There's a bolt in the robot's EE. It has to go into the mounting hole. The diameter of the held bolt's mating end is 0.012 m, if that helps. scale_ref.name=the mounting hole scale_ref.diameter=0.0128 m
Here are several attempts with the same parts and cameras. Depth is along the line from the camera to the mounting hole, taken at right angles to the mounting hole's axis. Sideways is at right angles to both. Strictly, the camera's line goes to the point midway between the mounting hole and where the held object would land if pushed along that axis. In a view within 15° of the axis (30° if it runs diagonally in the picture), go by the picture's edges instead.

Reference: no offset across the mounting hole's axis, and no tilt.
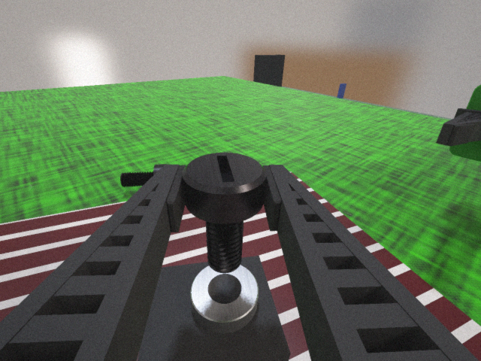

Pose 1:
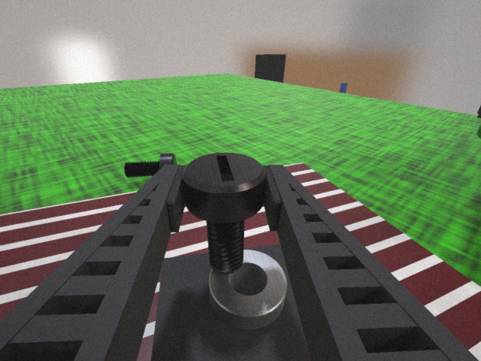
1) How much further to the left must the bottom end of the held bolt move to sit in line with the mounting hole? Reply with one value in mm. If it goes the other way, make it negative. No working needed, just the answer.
-7

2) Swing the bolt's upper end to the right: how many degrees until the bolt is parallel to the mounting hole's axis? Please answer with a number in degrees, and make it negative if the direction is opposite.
1

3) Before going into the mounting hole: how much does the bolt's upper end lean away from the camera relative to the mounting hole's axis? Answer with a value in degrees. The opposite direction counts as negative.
0
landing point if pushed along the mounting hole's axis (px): (226, 264)

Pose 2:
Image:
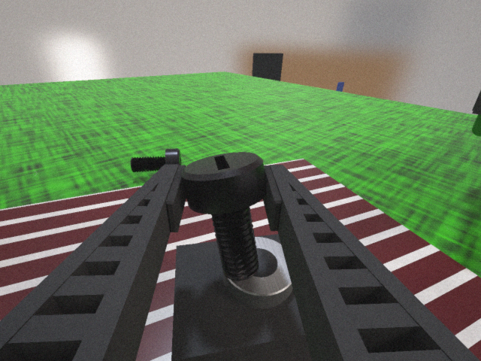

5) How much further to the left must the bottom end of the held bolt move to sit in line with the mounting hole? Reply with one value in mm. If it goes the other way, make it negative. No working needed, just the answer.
-6

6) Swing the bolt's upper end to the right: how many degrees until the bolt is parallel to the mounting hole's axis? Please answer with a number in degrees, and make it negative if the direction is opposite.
12

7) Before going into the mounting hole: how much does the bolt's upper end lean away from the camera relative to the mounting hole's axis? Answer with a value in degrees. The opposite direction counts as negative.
10
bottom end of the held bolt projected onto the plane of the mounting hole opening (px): (241, 275)

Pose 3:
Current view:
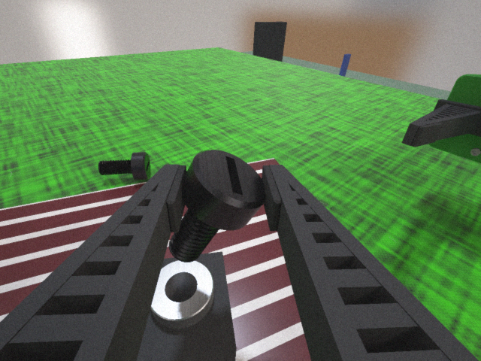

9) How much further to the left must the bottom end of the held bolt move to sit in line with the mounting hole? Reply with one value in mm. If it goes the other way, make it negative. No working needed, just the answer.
4

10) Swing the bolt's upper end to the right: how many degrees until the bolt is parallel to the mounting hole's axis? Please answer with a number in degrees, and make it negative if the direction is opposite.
-26
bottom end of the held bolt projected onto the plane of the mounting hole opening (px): (190, 283)

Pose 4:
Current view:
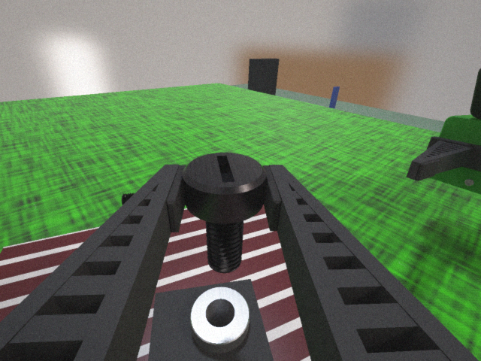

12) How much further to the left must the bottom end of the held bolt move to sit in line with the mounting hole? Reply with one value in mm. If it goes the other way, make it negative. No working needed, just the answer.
2

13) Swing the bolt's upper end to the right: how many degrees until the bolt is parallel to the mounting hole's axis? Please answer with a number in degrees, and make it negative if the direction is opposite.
0

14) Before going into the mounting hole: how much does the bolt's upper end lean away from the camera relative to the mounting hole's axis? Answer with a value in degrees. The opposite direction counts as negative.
0
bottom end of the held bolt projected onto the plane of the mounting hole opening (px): (224, 320)

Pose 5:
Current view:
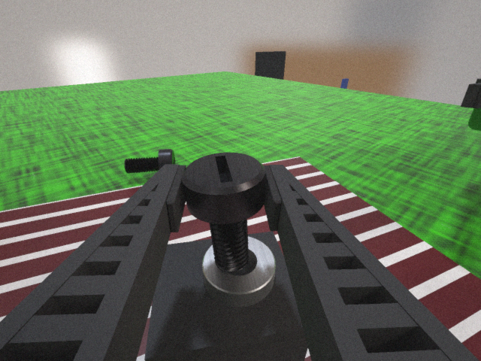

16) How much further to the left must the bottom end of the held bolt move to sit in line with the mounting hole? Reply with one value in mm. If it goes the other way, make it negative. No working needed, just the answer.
-2

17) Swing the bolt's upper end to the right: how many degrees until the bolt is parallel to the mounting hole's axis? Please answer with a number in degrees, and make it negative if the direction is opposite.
3

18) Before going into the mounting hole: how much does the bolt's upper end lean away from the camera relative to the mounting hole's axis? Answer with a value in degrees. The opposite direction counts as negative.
0
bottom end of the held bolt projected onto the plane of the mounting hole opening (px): (232, 261)

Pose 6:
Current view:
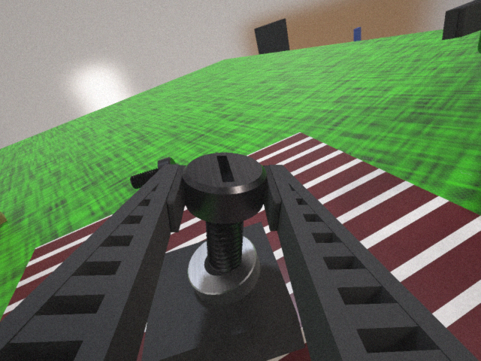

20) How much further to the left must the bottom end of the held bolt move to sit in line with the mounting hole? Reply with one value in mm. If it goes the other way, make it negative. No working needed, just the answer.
1

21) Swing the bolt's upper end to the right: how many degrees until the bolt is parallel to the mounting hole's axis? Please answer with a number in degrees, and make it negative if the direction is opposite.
-17
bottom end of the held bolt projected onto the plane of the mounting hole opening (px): (226, 263)

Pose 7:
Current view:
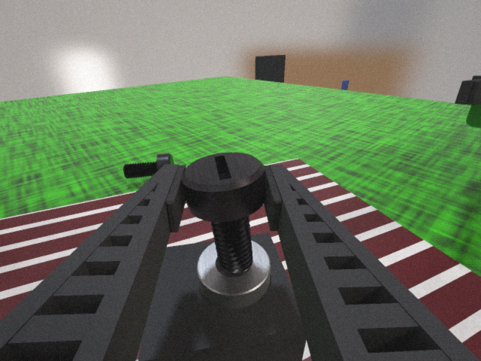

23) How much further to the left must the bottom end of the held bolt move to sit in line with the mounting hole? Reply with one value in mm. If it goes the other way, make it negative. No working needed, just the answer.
1

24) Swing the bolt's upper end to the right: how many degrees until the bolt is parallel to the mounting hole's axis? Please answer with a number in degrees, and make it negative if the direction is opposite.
4

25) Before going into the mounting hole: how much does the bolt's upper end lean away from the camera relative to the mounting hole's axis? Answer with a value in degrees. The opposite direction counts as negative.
1
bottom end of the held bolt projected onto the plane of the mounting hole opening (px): (236, 264)
